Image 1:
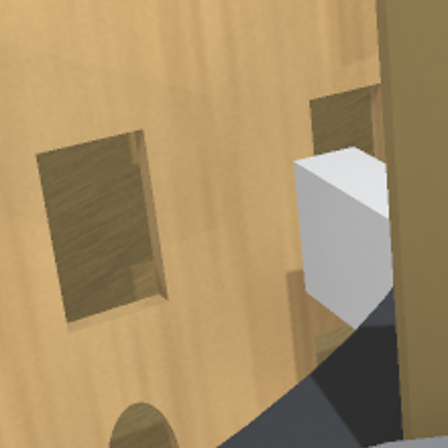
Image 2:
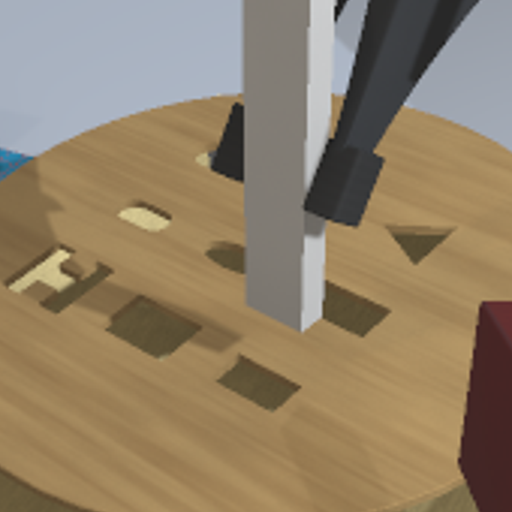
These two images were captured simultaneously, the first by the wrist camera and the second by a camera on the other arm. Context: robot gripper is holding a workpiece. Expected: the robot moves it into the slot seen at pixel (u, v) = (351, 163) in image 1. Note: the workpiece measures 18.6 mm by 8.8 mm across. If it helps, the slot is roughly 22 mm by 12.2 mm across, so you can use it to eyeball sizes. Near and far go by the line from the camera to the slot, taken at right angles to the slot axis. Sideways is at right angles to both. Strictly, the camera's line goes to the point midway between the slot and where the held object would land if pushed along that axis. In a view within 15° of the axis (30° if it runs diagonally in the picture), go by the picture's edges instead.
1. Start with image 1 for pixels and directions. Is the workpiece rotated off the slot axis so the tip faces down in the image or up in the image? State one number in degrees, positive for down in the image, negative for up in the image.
-3
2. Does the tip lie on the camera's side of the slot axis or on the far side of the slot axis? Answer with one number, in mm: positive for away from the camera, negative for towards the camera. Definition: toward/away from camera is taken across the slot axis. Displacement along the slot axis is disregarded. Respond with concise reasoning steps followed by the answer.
Image 1: tip at [329, 219], slot at [351, 163]
Image 2: tip at [283, 311], slot at [255, 382]
Let g be the gap along the axis, d the offset away from image 1's camera, and s the offset downward in image 1
s ≈ 8.4 mm
In image 1 it looks 0.5 mm out along the axis: 0.6 g + 0.8 d - 0.03 s = 0.5
In image 2 it looks 18.1 mm out along the axis: 0.72 g - 0.13 d + 0.68 s = 18.1
Solving: g = 15.3 mm, d = -10.5 mm
Answer: -10.5
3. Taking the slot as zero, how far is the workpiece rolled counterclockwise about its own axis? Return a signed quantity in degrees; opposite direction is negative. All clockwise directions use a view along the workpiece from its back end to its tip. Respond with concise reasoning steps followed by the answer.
Across its tip, its midline runs from [323, 153] to [334, 282]
Matched to the slot, that would run from [323, 153] to [334, 282]
So it's rolled about 0°
Answer: 0
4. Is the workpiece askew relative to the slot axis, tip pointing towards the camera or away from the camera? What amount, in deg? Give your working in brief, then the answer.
Tip at [329, 219]
10 mm back along its center line: [366, 243]
If it were straight, that would be at [371, 242]
The difference has a component of 3.7 px towards the camera
At about 6.13 px/mm, that's 3.7 / 6.13 = 0.6 mm
Its back end leans asin(0.6 / 10) = 3° that way, so its tip points away from the camera
Answer: 3 degrees away
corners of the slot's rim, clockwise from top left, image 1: [309, 100], [380, 83], [389, 220], [321, 242]
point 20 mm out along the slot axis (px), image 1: [432, 200]
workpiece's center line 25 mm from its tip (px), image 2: [284, 230]
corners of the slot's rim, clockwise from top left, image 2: [209, 378], [238, 353], [302, 386], [272, 413]
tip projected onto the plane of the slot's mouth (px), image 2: [285, 353]
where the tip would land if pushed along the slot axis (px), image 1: [270, 188]
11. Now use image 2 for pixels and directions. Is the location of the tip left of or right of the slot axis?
right
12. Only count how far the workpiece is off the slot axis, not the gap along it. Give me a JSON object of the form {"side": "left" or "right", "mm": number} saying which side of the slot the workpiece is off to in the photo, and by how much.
{"side": "right", "mm": 8.6}
